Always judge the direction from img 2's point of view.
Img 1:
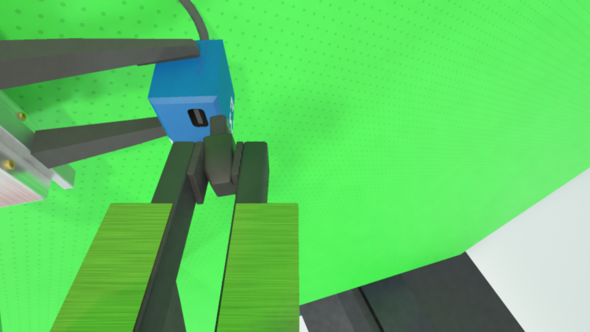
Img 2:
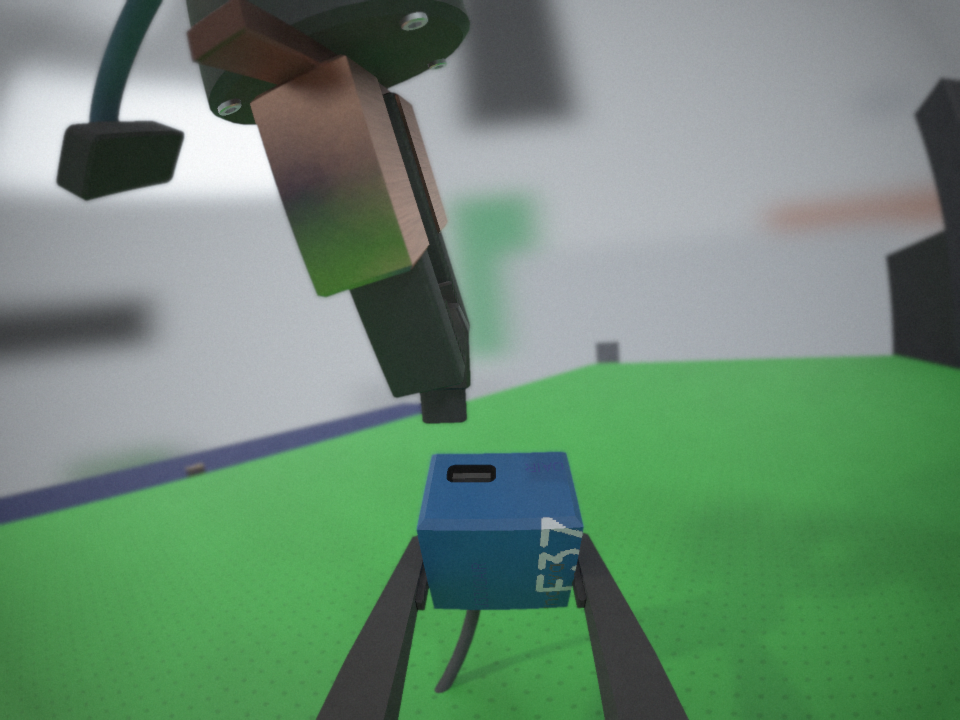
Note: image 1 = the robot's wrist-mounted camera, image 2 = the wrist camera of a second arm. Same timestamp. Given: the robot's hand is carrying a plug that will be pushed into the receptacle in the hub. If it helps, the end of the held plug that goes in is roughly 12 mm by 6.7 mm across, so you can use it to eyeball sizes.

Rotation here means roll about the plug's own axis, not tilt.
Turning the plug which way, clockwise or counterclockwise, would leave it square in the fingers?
Clockwise
